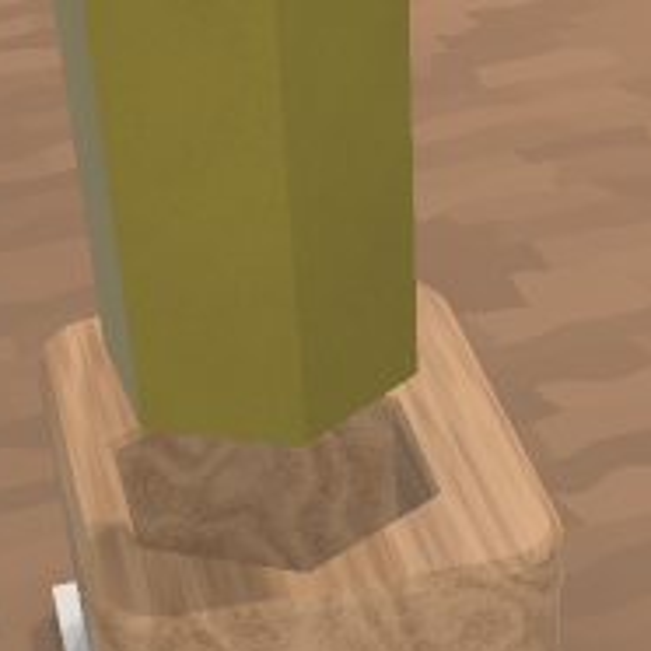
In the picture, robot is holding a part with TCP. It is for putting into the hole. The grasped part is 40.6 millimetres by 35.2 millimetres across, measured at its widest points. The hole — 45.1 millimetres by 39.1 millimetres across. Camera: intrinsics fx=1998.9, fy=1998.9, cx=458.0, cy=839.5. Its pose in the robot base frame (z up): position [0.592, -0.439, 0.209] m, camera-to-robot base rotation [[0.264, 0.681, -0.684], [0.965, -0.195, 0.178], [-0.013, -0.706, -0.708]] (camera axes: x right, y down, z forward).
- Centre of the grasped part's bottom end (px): [259, 366]
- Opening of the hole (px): [270, 468]
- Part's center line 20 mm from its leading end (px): [247, 219]
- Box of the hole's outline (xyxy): [115, 382, 428, 564]
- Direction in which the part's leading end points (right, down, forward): [0.01, 0.70, 0.71]
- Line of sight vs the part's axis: 58°
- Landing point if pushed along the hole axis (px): [270, 479]
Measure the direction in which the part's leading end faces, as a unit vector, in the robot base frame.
[0.00, 0.00, -1.00]
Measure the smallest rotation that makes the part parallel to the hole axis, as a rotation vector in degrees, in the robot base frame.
[0, 0, 0]
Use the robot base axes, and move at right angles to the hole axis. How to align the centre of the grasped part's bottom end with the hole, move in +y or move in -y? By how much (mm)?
0.4 mm +y
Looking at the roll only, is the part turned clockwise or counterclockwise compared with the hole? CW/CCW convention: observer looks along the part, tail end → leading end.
Counterclockwise
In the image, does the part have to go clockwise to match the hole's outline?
Yes.
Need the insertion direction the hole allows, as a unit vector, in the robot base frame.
[0.00, 0.00, -1.00]
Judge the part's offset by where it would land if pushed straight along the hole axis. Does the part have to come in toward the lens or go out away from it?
out
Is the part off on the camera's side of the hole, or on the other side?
the camera's side
